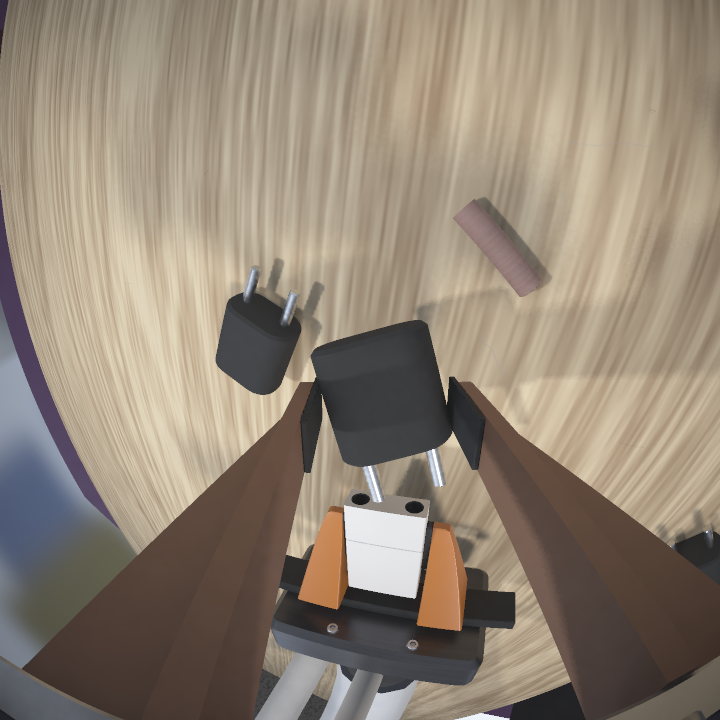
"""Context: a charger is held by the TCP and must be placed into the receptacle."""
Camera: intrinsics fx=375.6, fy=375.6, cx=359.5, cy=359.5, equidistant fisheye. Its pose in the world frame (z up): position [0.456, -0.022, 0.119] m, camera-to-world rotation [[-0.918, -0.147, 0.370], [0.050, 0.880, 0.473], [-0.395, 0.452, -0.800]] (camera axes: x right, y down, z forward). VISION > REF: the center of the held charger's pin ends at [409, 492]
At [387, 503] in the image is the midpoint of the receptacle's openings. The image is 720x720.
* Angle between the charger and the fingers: 96.3°
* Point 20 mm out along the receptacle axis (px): [388, 456]
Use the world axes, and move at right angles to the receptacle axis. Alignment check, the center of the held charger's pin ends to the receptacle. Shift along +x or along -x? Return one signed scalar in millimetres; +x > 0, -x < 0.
9.6
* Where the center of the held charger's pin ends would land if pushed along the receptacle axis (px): [407, 523]
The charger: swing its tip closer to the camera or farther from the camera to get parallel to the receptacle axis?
Farther
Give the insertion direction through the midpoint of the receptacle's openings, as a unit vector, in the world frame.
[-0.03, 0.99, 0.16]
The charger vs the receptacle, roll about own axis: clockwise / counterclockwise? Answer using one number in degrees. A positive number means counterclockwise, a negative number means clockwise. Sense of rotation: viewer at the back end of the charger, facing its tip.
16.1
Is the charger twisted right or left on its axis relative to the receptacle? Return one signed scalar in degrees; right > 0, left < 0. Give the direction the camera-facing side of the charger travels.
16.1
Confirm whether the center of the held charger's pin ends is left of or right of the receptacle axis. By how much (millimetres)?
Right, 7.1 mm
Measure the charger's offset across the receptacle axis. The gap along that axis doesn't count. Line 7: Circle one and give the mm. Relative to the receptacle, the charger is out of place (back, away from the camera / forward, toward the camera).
Forward, toward the camera, 9.6 mm
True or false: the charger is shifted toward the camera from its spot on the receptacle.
True
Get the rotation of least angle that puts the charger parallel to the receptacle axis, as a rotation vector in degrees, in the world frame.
[-3, 3, -17]
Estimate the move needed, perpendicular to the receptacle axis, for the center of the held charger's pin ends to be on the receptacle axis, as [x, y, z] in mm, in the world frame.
[9.6, 1.4, -7.0]
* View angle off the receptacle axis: 48.8°
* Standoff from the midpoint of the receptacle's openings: 13.4 mm
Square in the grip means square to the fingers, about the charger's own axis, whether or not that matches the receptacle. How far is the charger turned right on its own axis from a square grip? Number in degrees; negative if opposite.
-1.4
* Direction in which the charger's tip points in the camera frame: [0.27, 0.95, 0.16]
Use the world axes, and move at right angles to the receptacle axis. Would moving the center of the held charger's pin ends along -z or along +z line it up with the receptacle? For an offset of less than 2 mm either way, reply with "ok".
-z
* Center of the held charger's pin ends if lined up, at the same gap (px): [388, 472]
